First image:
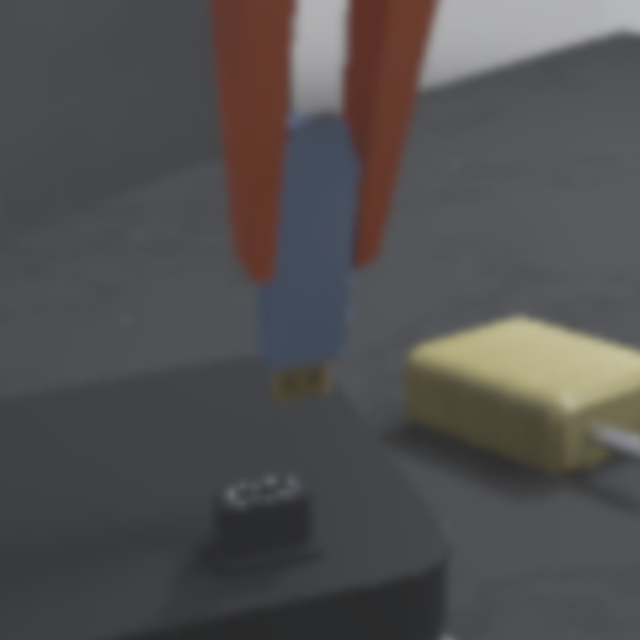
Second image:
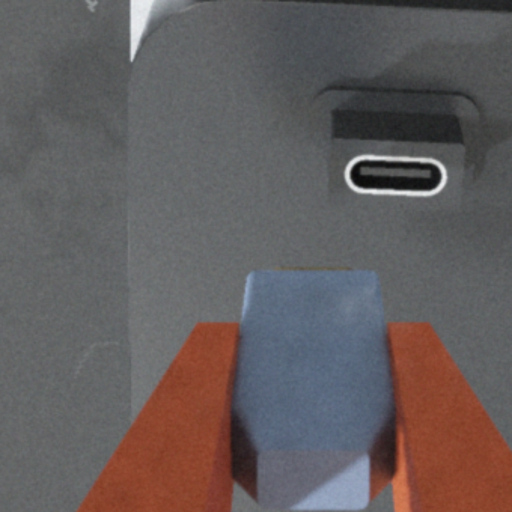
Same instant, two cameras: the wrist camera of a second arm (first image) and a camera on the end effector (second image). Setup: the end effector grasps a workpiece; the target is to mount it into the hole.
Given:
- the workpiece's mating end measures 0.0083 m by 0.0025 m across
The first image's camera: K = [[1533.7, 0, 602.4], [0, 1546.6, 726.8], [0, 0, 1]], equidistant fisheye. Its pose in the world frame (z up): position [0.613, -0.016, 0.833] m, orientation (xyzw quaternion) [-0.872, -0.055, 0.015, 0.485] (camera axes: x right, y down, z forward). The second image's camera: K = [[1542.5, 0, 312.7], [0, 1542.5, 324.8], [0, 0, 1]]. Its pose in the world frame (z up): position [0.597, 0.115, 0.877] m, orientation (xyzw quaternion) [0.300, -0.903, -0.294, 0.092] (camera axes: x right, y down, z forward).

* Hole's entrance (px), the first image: (261, 491)
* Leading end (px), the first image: (298, 394)
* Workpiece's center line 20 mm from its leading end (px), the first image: (304, 270)
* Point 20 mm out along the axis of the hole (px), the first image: (258, 360)
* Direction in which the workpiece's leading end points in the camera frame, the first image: [-0.16, 0.68, 0.71]
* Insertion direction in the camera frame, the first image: [-0.09, 0.77, 0.63]
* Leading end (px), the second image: (313, 279)
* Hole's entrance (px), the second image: (395, 175)
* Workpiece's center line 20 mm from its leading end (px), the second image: (313, 358)
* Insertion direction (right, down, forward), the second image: [0.00, -0.47, 0.88]
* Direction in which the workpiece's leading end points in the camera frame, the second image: [0.00, -0.34, 0.94]
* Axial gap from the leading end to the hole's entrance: 10.6 mm
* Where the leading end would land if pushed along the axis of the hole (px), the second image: (313, 230)
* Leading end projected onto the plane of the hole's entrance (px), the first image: (299, 461)
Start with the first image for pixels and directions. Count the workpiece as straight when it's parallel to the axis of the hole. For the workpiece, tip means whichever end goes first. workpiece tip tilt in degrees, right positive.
-2
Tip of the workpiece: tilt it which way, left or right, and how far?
2° to the right
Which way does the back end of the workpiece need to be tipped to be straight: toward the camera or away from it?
The back end needs to be tipped away from the camera.
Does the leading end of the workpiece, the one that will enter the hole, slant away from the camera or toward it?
away
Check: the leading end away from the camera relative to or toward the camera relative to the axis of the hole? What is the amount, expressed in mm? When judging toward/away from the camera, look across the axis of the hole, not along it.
8.0 mm away
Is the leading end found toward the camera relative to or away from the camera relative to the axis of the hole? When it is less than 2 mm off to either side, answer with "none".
Away
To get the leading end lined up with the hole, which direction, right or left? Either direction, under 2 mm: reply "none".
Left
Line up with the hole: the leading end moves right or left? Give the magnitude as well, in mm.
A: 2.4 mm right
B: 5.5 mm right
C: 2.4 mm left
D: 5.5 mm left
D
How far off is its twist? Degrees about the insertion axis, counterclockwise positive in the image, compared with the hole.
+3
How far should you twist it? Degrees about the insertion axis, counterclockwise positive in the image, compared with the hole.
-3
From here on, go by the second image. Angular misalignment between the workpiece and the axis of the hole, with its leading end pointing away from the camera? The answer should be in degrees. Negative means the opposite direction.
8
